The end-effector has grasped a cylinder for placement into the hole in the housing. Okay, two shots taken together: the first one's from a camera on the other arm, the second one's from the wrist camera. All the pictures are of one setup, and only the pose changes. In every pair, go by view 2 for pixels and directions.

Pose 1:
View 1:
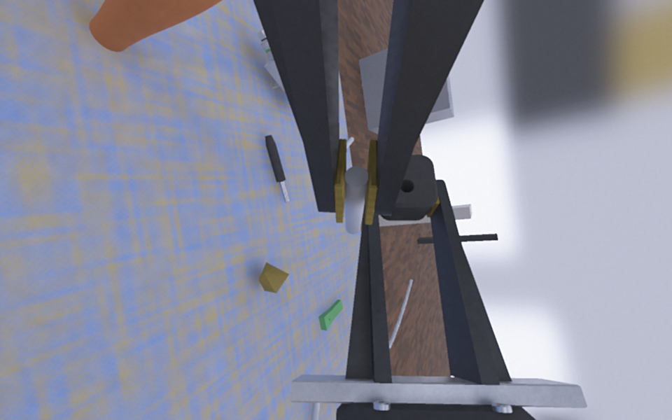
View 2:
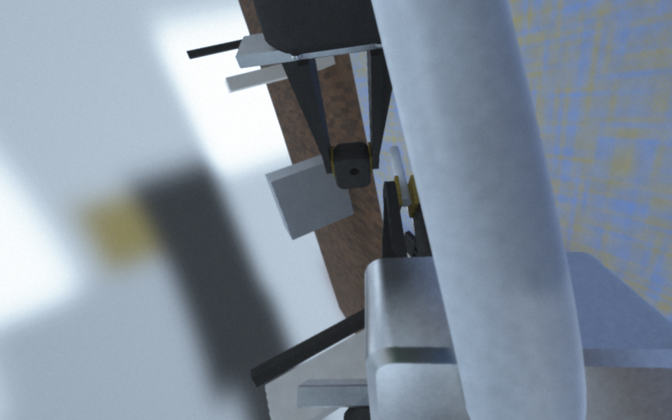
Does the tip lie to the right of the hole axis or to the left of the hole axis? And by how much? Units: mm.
Right, 24.6 mm
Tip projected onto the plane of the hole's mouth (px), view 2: (392, 141)

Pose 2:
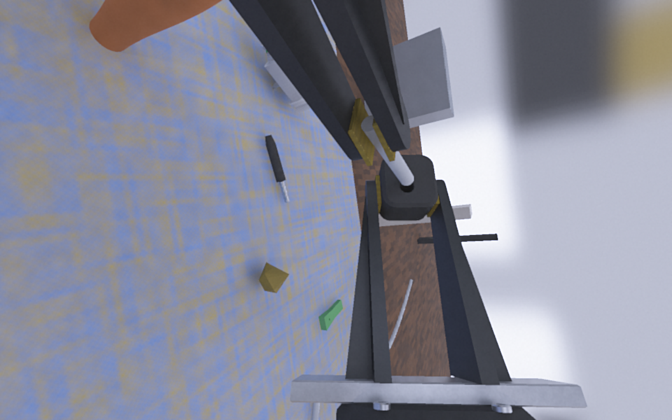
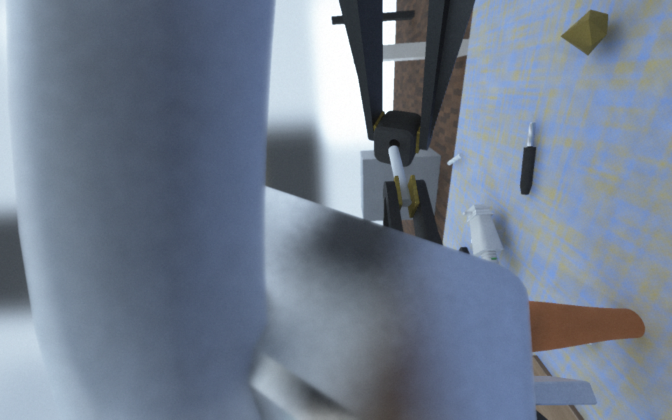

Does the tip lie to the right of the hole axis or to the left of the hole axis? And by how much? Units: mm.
Right, 0.9 mm
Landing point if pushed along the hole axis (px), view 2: (395, 146)
